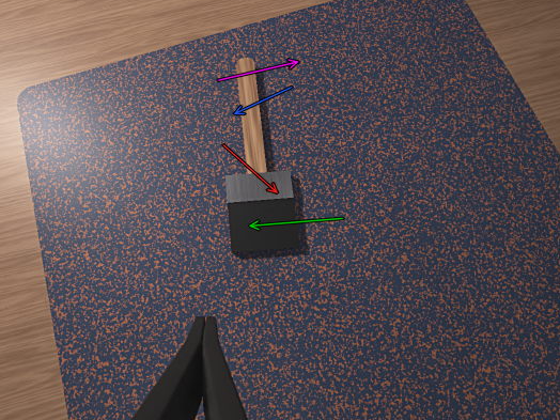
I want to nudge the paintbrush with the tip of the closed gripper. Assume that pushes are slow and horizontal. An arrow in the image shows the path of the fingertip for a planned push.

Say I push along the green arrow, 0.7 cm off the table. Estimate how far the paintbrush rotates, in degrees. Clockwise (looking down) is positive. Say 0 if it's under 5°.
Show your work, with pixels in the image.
The push goes from (342, 218) to (250, 225).
In the image, it goes mostly left.
The center of mass is at (256, 174).
The push's line passes below the center of mass.
Pushing left, below the center of mass, turns it clockwise.
Answer: 21
